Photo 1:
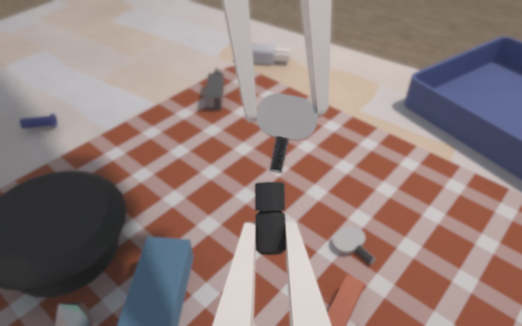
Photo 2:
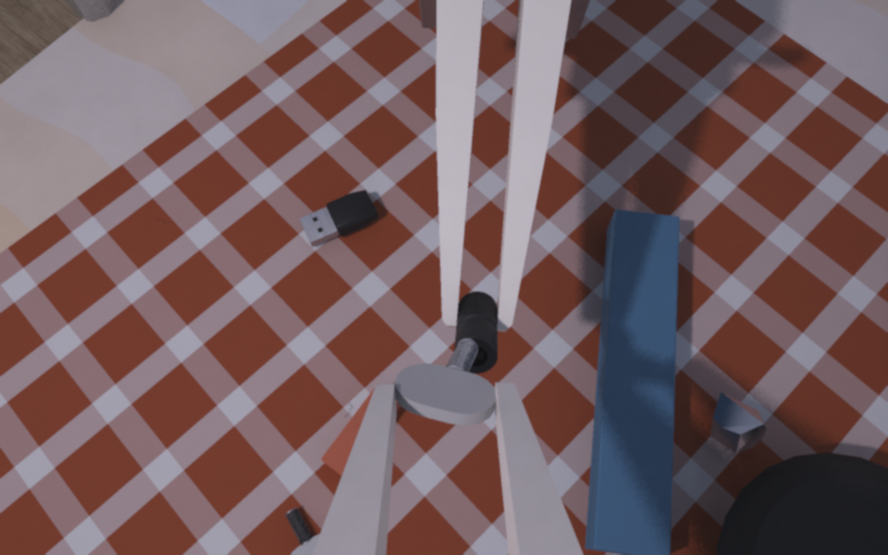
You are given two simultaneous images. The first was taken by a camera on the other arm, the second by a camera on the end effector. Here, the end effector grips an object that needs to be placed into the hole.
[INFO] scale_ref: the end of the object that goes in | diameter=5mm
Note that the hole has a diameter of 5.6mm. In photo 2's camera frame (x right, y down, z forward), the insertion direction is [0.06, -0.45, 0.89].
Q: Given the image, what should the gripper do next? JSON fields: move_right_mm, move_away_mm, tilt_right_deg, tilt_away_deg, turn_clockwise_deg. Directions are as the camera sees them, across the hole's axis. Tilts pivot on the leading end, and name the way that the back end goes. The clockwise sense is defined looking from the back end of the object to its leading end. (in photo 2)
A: {"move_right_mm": 1.9, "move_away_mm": 4.5, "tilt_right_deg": 13, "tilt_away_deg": 2, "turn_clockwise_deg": 0}
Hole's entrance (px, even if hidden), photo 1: [269, 182]
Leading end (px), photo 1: [275, 172]
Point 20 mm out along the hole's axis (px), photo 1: [268, 125]
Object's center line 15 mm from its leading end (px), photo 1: [284, 128]
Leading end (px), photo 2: [467, 347]
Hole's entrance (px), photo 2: [475, 356]
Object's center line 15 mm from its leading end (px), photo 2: [450, 383]
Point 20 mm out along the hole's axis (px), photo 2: [474, 409]
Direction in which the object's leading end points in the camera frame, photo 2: [0.27, -0.40, 0.87]
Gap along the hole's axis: 3.3 mm
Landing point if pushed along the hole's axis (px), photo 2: [468, 339]
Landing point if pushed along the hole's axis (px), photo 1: [275, 181]
